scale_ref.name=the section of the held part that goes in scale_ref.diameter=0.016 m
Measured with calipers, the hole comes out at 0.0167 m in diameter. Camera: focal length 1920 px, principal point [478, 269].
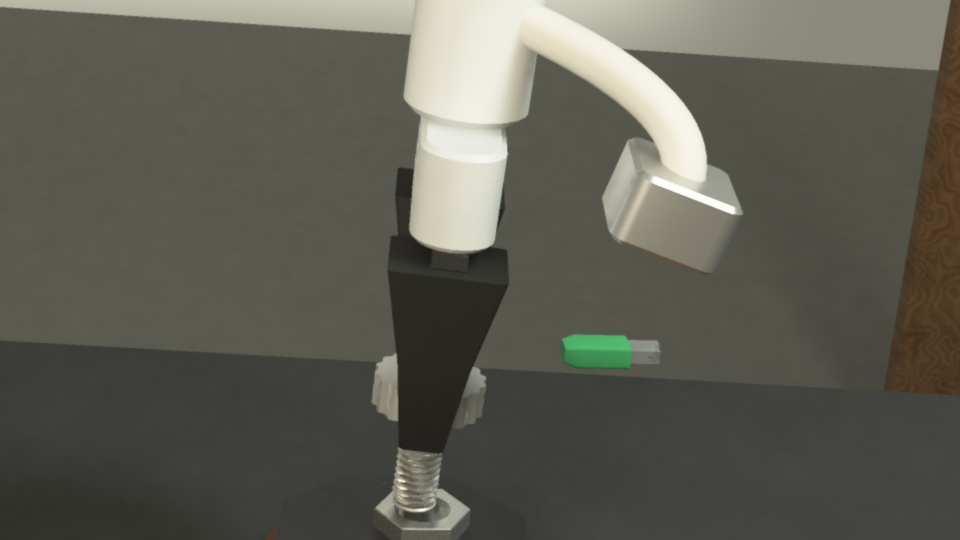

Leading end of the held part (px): [413, 502]
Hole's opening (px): [422, 508]
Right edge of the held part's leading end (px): [433, 504]
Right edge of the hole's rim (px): [446, 509]
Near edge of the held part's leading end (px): [412, 512]
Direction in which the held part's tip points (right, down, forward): [-0.13, 0.92, 0.36]
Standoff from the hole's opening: 2 mm
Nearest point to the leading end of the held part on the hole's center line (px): [423, 502]
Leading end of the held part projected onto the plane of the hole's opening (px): [412, 507]
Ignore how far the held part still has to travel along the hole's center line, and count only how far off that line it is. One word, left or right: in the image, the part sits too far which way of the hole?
left
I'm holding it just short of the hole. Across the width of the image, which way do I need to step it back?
To the right.
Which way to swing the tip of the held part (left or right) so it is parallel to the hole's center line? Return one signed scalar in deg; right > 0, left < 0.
3
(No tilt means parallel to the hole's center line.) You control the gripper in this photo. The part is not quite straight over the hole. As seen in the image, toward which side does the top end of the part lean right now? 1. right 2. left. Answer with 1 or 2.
1
